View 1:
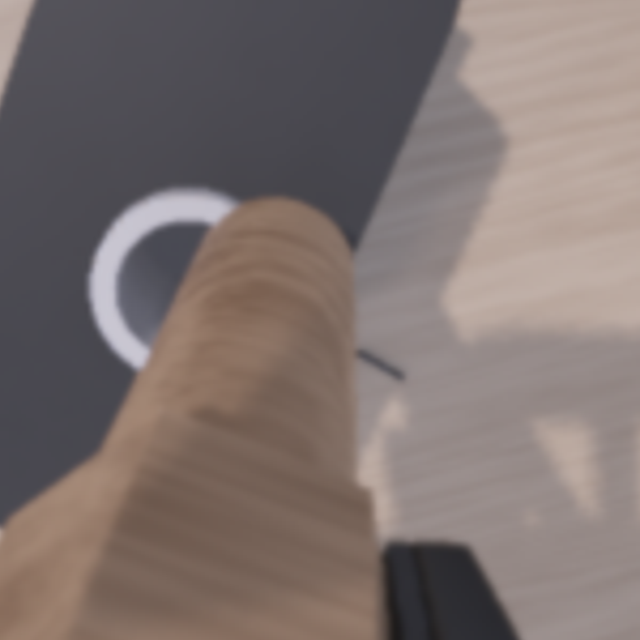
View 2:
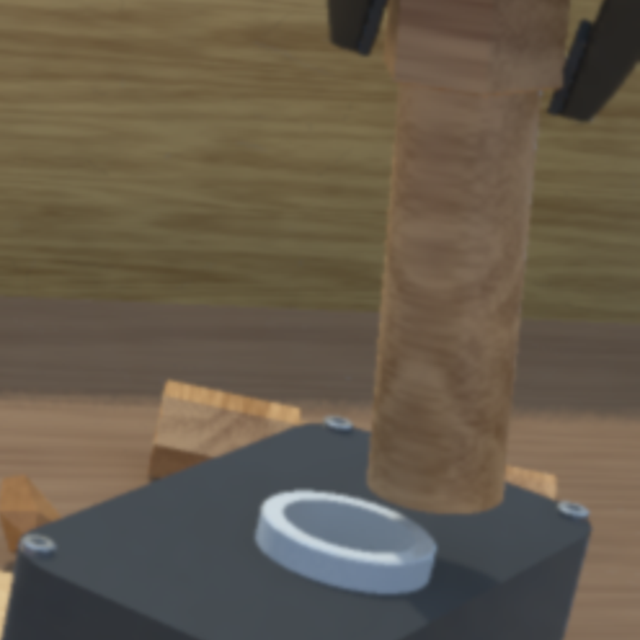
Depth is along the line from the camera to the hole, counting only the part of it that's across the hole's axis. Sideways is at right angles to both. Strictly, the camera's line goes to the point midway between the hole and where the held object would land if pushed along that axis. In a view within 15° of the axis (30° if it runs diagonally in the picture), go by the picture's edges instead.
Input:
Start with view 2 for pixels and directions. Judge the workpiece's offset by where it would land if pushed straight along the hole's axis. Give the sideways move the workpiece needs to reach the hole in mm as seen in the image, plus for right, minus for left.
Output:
-12.0 mm

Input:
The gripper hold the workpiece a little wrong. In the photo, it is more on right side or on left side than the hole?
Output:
Right side

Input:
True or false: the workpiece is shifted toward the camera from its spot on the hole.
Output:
False

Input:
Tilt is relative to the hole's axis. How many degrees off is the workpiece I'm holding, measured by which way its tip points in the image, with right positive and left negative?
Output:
7°

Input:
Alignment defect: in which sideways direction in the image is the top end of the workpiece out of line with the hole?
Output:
Left

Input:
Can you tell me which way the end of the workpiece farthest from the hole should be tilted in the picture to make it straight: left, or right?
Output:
Right
